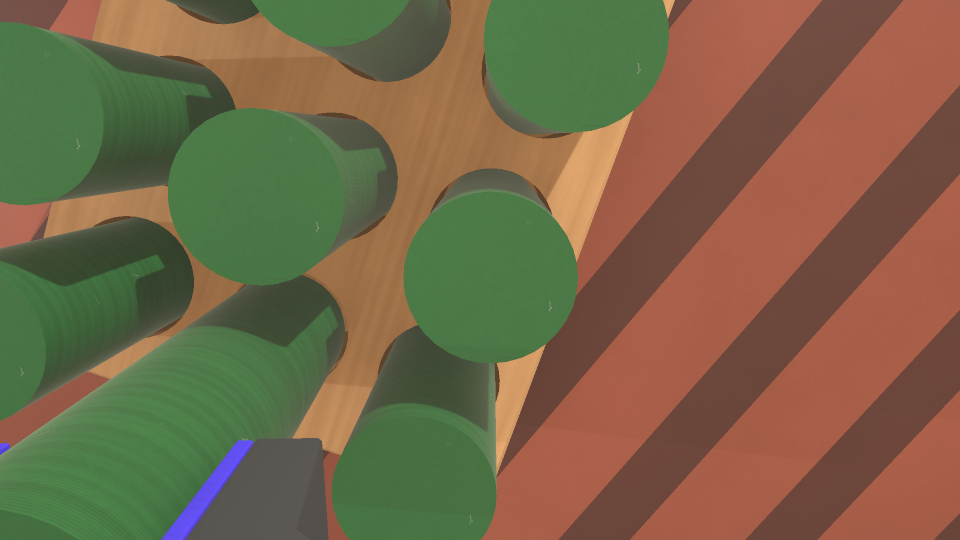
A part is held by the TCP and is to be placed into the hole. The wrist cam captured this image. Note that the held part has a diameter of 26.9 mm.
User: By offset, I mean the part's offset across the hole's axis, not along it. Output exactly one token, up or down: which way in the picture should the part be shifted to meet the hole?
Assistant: down
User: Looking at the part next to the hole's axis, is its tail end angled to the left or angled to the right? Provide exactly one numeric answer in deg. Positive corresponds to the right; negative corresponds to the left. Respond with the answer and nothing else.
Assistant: 2
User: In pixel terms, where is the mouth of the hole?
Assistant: (286, 330)
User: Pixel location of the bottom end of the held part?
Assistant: (286, 329)
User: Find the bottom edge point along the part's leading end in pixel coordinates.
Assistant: (288, 385)
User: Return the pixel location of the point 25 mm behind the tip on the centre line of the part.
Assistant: (256, 362)
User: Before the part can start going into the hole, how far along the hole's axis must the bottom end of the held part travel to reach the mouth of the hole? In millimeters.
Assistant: 4.0 mm
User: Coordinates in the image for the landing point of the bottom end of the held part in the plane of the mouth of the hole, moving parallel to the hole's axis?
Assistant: (290, 325)
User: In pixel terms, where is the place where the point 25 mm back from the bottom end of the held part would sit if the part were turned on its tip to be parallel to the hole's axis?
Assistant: (252, 361)
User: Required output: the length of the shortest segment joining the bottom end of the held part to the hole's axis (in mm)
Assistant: 1.6
